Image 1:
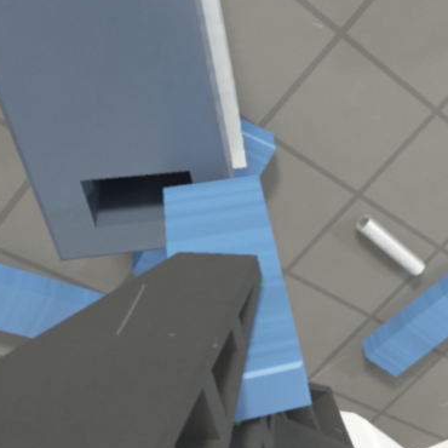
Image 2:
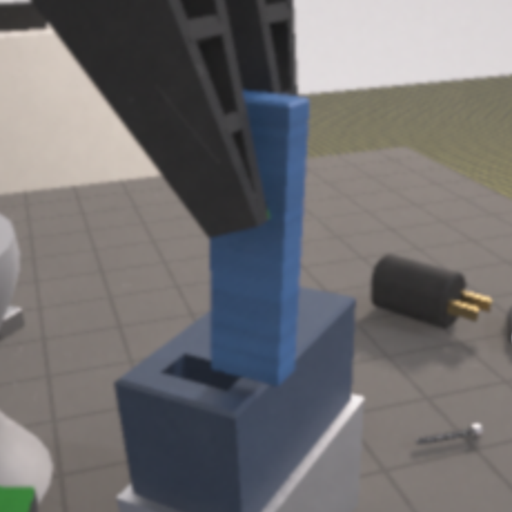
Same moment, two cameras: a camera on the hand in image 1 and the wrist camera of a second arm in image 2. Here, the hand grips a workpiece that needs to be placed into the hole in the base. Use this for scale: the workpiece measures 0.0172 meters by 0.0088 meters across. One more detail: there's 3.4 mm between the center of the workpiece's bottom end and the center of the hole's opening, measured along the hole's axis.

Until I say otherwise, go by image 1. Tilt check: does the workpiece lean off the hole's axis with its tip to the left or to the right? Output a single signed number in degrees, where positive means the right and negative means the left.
-1

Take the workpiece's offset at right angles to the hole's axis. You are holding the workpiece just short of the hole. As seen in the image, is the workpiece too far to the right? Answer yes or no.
Yes

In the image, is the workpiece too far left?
No

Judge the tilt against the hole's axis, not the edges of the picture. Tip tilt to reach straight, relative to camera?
4° toward the camera.

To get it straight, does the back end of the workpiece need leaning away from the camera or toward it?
Away from the camera

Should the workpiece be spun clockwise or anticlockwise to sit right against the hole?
clockwise

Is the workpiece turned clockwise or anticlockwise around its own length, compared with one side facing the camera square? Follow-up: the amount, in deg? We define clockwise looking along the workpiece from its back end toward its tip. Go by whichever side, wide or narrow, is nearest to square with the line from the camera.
5° anticlockwise
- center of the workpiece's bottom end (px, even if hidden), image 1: (216, 199)
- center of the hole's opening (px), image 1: (142, 199)
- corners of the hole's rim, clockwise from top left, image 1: (79, 180), (189, 170), (200, 216), (95, 227)
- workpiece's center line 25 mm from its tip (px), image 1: (227, 269)
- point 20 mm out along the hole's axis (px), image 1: (140, 260)
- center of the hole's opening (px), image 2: (204, 371)
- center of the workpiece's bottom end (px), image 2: (252, 371)
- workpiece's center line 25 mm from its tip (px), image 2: (255, 268)
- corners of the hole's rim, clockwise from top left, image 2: (159, 372), (184, 353), (249, 370), (226, 391)
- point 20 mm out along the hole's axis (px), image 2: (198, 295)
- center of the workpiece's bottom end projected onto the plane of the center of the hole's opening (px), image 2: (253, 383)
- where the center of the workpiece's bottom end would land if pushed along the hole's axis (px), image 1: (215, 190)
